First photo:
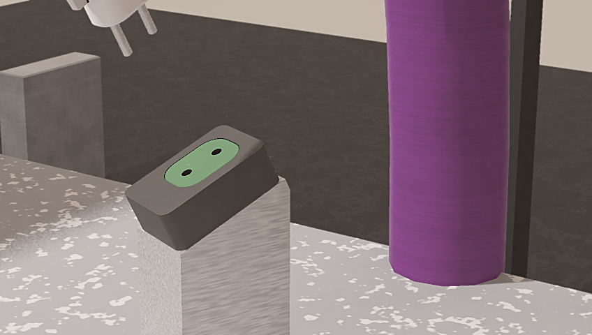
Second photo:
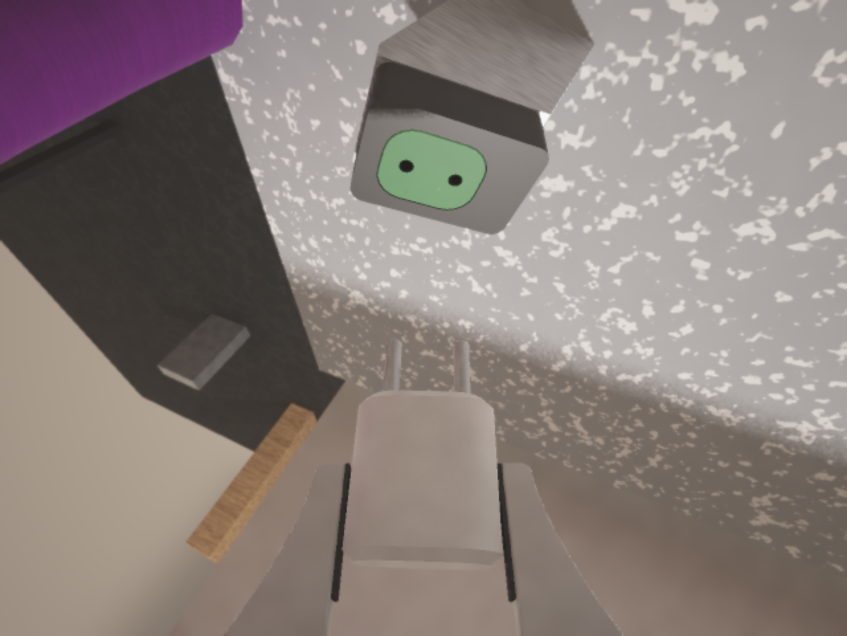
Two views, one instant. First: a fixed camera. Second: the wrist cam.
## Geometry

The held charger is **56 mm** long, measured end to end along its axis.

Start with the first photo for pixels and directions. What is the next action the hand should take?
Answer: Roll the held charger 18° clockwise, as seen from its rear end. Move the held charger 1.7 mm right and 1.4 mm to the near side. Then slide it straight in.
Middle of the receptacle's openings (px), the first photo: [201, 162]
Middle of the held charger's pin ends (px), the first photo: [141, 43]
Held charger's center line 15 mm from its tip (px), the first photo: [128, 16]
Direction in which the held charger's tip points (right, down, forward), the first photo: [0.35, 0.80, 0.49]
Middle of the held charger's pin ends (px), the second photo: [427, 342]
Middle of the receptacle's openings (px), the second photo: [431, 173]
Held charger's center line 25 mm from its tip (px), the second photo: [425, 427]
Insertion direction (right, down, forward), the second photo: [0.03, -0.83, 0.55]
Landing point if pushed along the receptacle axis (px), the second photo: [432, 178]
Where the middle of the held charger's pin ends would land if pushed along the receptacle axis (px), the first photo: [198, 162]
